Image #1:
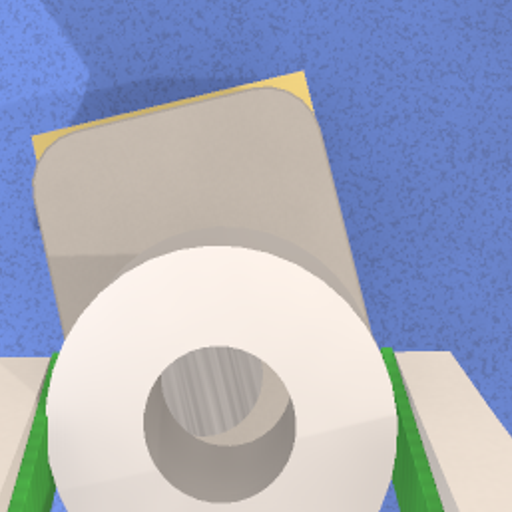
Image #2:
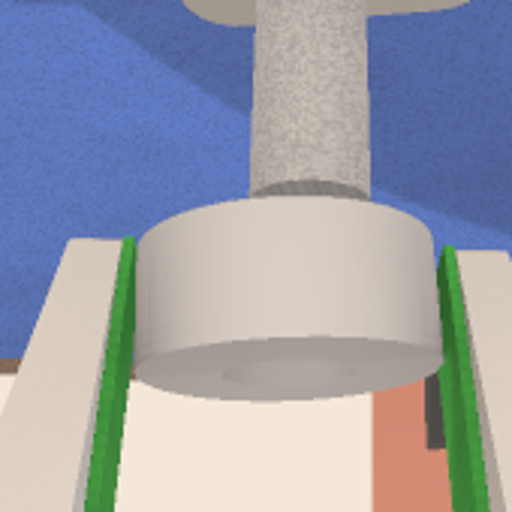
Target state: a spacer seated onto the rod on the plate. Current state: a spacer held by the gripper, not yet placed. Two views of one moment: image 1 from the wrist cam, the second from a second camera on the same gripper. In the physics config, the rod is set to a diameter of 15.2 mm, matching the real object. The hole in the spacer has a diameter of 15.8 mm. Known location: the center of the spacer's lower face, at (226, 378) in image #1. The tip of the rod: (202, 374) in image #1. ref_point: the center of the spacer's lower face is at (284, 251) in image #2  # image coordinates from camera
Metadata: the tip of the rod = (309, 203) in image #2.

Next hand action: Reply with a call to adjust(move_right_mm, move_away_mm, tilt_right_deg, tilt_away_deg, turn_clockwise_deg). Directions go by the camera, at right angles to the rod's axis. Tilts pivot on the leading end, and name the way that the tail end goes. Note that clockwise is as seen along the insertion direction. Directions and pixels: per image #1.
adjust(-2.9, 1.3, 3, 0, 0)
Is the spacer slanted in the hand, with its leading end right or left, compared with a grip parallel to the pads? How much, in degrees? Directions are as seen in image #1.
Right, 3°
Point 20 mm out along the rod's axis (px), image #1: (199, 430)
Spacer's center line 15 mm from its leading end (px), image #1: (219, 422)
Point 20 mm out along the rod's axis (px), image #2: (308, 361)
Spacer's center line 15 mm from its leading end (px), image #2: (289, 370)
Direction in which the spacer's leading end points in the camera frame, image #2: [-0.03, -0.89, 0.46]
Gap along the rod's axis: 6 mm
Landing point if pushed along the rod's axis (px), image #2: (285, 206)
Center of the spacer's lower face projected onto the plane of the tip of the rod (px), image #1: (225, 364)
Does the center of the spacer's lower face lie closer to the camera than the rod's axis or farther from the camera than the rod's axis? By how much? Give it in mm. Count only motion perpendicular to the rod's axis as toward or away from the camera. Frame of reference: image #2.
Farther, 1 mm
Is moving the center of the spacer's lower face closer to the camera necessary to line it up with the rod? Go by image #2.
Yes
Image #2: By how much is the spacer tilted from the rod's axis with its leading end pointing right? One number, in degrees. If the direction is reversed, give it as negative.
-3
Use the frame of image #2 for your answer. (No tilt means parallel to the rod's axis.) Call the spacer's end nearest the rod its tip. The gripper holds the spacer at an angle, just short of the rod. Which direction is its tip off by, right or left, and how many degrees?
Left, 3 degrees
